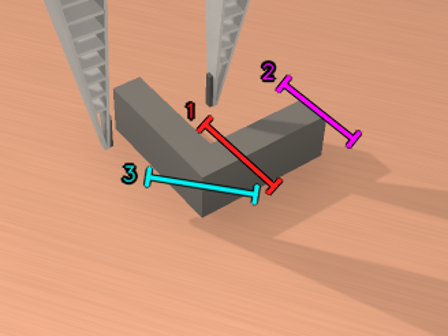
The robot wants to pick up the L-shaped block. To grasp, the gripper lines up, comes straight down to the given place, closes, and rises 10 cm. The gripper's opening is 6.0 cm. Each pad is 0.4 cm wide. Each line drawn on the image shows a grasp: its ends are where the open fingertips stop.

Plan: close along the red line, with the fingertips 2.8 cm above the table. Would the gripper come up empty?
No
